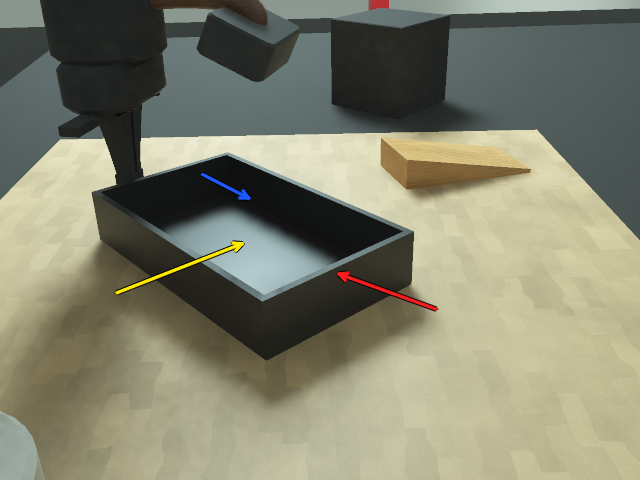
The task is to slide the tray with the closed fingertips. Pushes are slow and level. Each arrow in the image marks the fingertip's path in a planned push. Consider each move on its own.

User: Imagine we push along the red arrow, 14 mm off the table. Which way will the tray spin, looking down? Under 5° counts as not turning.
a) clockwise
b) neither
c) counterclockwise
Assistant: b

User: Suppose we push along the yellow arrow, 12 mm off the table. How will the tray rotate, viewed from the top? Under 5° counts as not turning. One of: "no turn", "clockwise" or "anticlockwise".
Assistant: no turn
